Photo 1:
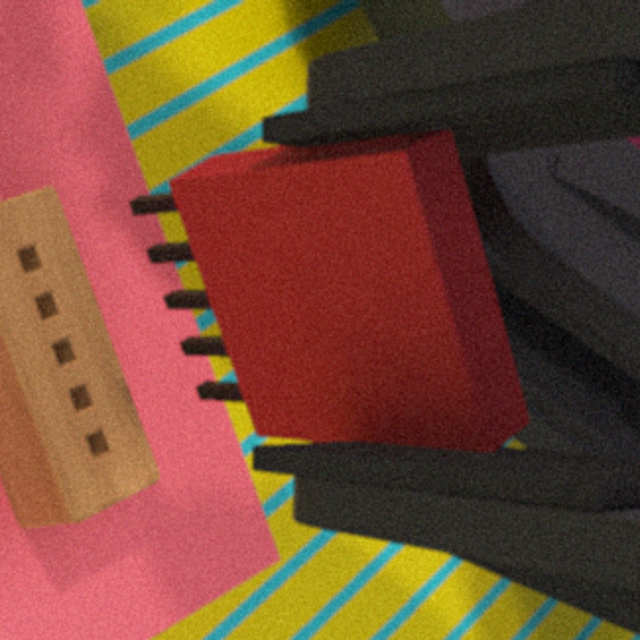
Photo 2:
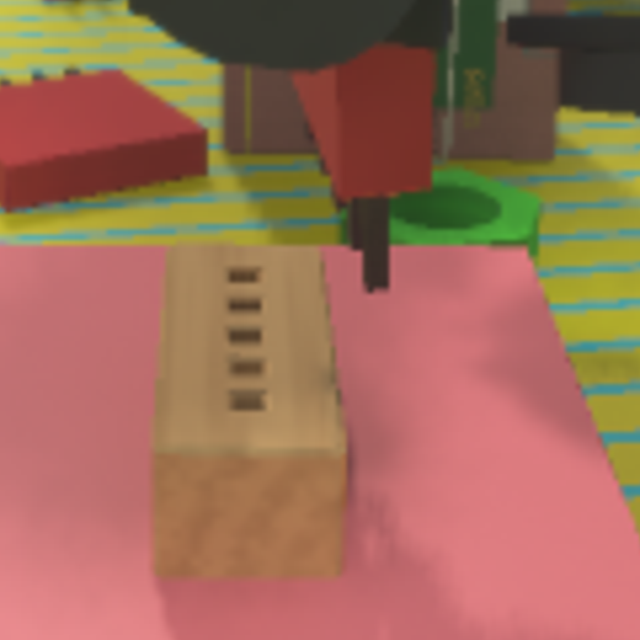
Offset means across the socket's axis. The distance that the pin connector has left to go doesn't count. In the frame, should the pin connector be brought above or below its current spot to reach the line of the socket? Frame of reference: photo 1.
Below

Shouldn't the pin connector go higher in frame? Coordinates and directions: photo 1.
No

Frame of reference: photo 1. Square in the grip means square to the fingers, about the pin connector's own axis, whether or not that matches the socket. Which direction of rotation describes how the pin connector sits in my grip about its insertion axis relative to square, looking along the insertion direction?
Counterclockwise

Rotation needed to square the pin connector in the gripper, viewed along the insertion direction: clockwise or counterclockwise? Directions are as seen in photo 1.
Clockwise

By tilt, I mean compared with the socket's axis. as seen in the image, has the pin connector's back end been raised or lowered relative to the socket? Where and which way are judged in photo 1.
it's been lowered.

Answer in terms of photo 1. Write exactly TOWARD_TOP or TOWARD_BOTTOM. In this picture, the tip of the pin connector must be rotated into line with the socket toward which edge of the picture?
TOWARD_BOTTOM

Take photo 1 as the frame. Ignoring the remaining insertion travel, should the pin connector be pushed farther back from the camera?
No.

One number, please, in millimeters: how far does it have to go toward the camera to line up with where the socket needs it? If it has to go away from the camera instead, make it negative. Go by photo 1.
+7 mm

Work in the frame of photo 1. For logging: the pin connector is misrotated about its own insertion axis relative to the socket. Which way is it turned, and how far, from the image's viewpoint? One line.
counterclockwise 8 degrees
